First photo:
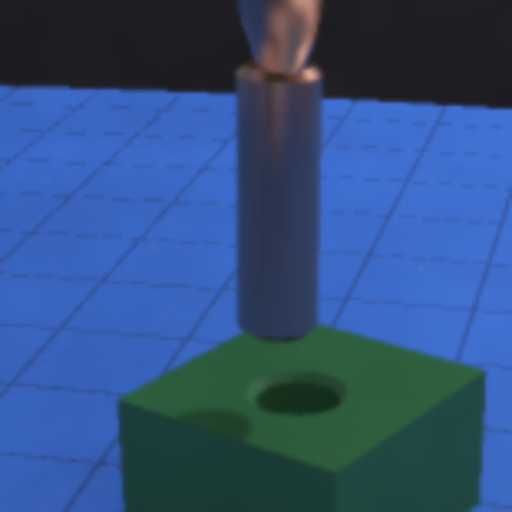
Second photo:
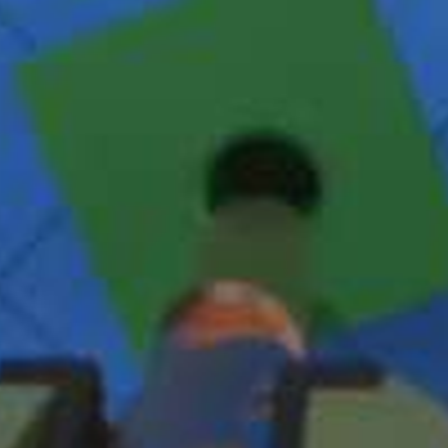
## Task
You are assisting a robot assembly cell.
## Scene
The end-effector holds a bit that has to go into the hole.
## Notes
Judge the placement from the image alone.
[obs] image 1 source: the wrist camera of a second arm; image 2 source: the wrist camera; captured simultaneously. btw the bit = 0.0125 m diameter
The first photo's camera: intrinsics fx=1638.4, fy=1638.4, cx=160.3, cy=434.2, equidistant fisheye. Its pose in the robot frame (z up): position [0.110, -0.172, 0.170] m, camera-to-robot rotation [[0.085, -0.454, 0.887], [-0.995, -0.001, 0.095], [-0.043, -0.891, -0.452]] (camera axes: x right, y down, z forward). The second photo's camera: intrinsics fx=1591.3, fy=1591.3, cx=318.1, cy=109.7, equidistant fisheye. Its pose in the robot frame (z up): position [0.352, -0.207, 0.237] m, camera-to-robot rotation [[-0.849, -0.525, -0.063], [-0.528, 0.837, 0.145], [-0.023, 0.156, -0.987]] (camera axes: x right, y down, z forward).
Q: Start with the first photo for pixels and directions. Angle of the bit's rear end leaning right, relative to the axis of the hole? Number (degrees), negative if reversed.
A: 1

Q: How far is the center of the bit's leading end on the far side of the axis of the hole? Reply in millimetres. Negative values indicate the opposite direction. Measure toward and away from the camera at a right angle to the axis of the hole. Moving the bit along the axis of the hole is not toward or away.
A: -1.9

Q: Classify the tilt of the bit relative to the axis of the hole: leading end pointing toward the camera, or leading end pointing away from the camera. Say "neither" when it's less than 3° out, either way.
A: neither

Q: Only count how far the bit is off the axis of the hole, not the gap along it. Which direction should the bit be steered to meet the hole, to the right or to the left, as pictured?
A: It should be steered to the right.

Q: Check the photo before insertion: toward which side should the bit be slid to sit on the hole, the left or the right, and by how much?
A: The right, 3.0 mm

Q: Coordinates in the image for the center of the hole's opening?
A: (297, 392)

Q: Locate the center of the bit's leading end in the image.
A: (277, 329)

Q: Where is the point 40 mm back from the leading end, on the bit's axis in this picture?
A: (279, 73)

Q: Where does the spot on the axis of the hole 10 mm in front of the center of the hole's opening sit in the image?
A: (297, 333)

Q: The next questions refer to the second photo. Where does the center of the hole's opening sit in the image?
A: (262, 196)

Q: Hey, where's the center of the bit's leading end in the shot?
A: (257, 251)

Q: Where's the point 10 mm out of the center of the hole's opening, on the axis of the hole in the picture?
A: (257, 215)

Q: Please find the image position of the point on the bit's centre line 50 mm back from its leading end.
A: (215, 389)

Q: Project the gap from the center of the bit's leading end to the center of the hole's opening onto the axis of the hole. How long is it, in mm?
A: 11.5 mm

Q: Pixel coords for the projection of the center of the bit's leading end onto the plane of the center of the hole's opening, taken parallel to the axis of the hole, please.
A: (263, 226)

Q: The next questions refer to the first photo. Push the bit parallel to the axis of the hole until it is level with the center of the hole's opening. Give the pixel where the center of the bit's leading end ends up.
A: (278, 397)

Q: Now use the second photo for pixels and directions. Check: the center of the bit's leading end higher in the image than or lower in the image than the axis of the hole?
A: Lower

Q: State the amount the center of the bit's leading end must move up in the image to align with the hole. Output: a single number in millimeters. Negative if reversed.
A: 3.6

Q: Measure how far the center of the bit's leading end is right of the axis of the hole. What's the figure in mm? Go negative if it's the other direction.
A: 0.1
